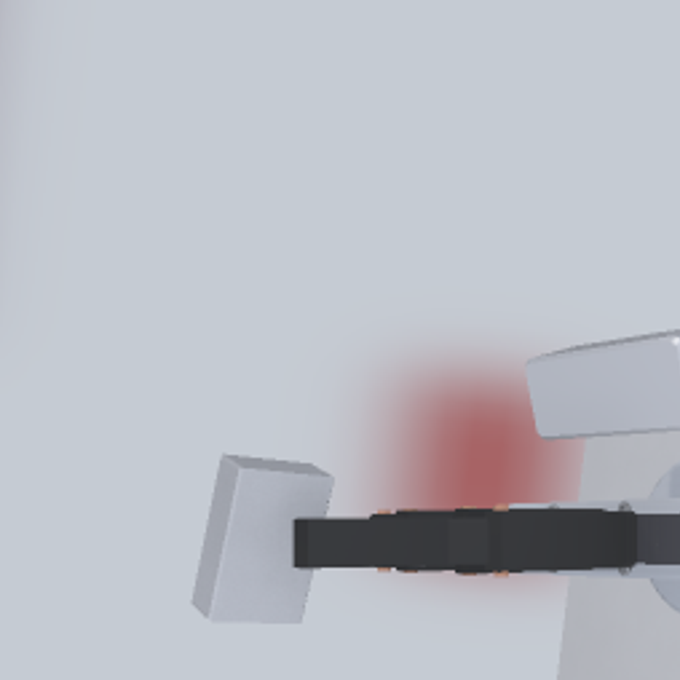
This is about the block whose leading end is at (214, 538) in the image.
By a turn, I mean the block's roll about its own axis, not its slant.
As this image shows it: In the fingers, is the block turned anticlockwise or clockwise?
clockwise

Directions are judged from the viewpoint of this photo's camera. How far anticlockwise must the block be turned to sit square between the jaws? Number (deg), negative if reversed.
19.2

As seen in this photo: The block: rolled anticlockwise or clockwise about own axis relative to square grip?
clockwise

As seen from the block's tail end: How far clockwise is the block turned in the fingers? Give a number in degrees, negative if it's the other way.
-19.2
